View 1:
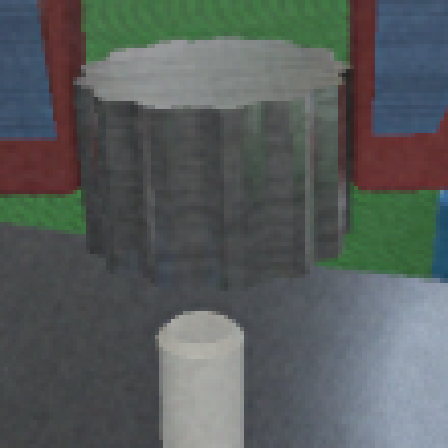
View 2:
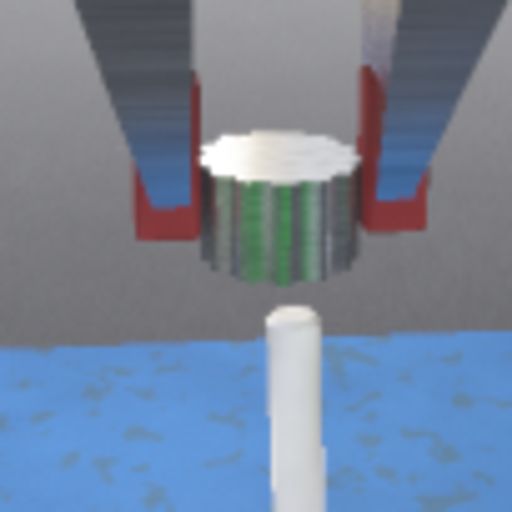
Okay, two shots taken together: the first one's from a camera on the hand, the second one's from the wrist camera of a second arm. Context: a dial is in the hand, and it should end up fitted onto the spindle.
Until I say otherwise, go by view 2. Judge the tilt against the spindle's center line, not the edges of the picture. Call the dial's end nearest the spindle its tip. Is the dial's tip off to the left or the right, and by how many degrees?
The left, 2.1°
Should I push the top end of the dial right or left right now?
Left
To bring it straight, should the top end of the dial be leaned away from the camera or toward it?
Lean it 2.2 degrees away from the camera.
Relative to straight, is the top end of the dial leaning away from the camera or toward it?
It leans 2.2 degrees toward the camera.
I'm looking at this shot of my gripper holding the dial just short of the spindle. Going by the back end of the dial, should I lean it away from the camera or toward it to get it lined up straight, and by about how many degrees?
Away from the camera, 2.2°
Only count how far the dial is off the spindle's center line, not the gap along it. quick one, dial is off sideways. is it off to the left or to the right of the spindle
to the left
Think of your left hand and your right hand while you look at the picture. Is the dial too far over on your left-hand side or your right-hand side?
It's too far over on the left-hand side.
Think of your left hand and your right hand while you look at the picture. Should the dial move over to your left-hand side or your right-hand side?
It should move over to the right-hand side.
